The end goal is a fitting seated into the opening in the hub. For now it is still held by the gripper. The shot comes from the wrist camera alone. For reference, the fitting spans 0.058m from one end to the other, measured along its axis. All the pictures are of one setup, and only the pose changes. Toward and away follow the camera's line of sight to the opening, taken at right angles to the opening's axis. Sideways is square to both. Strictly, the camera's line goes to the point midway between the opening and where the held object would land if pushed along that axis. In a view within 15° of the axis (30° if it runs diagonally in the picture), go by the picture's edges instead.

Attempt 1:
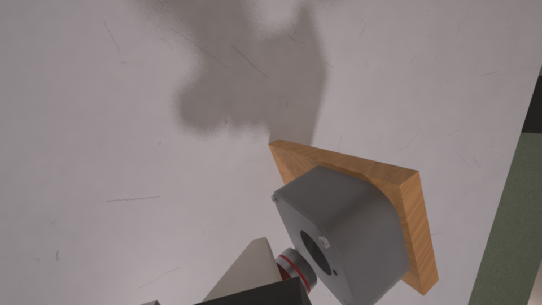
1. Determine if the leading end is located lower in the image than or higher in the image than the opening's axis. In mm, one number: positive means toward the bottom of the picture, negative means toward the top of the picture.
1
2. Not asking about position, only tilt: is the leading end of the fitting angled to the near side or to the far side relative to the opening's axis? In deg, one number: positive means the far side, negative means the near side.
8
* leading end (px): [301, 264]

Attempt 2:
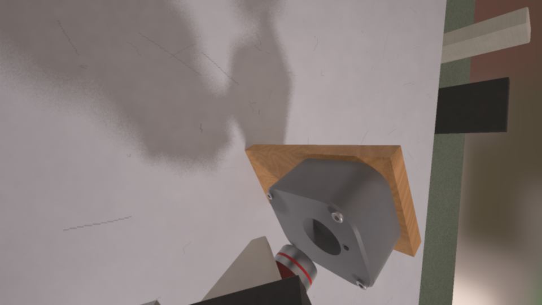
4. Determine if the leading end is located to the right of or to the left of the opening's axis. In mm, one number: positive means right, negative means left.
0
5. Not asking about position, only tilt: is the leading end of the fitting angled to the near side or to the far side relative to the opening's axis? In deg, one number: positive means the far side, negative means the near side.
2
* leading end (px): [299, 259]

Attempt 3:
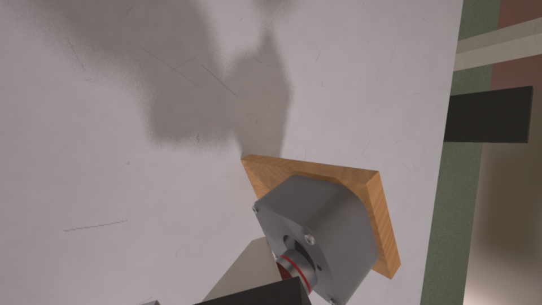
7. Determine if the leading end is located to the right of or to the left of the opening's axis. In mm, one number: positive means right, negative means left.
4
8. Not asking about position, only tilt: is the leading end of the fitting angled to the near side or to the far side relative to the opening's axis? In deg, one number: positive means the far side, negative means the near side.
2
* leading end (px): [302, 266]

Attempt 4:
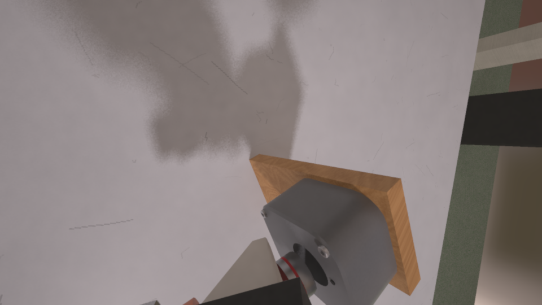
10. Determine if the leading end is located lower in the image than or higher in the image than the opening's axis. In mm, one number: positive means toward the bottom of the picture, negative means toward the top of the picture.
0
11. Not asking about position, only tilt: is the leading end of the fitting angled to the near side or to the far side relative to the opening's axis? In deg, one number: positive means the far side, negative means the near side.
-1
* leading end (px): [302, 270]

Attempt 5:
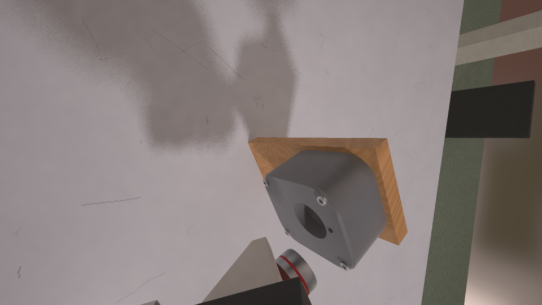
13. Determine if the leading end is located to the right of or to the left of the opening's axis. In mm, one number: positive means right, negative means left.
11
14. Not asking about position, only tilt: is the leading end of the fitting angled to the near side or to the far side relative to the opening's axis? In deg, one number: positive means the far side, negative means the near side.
-1
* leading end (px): [301, 266]

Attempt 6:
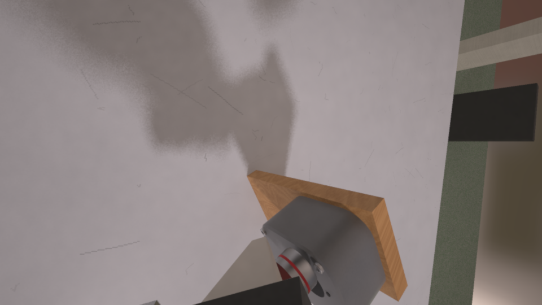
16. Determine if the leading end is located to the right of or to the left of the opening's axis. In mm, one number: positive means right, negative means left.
-5
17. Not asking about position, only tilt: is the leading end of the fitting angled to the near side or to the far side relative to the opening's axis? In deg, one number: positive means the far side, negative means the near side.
0
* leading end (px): [301, 264]

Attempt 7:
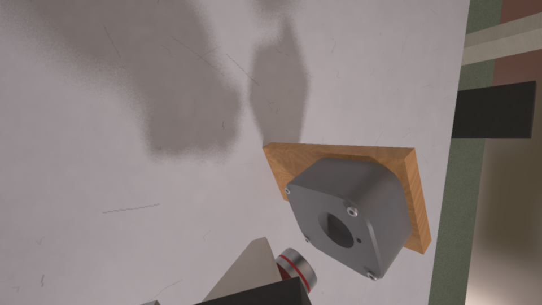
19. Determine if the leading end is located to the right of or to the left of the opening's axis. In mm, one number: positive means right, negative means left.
0
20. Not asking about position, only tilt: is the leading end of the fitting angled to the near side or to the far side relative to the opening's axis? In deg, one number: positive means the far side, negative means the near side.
0
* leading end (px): [301, 264]

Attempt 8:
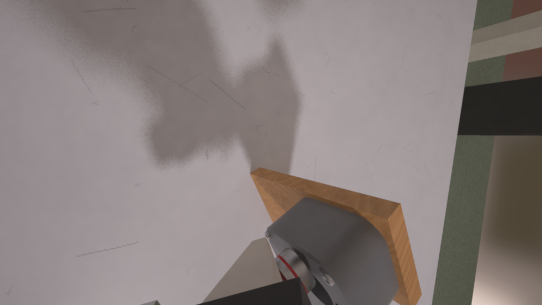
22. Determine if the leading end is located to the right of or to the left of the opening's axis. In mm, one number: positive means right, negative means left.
-9
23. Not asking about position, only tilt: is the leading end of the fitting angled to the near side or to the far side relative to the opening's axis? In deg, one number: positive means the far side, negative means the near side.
-5
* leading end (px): [300, 265]
